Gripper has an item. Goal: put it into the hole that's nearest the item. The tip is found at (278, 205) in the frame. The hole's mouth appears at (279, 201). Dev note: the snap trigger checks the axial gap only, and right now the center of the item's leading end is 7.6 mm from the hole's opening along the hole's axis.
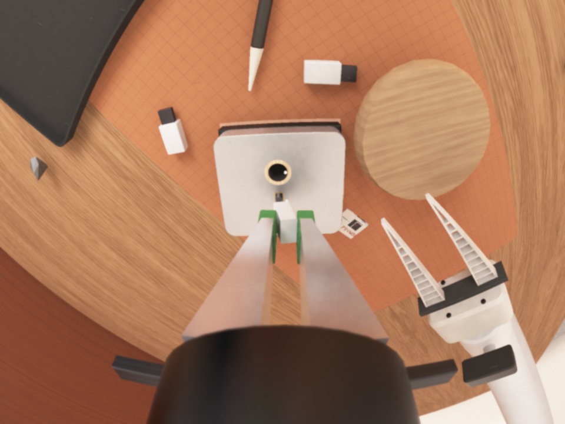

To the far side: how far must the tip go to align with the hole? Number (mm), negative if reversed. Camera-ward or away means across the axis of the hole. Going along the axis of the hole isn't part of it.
0

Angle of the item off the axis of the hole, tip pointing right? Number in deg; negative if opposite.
-11

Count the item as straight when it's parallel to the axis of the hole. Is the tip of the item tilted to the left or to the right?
The tip is tilted to the left.

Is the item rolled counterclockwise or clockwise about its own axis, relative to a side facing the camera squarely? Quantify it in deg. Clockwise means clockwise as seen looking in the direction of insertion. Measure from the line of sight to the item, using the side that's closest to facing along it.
20 deg clockwise

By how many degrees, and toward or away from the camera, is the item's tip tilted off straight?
4 degrees, away from the camera.

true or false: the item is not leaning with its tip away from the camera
false
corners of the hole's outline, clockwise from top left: (275, 193), (282, 193), (283, 208), (276, 208)
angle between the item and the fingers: 12 deg
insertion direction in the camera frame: [0.02, -0.48, 0.88]
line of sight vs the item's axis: 26 deg
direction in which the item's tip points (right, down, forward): [-0.18, -0.43, 0.89]
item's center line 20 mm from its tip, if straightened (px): (277, 219)
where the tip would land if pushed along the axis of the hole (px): (278, 200)
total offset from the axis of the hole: 1 mm
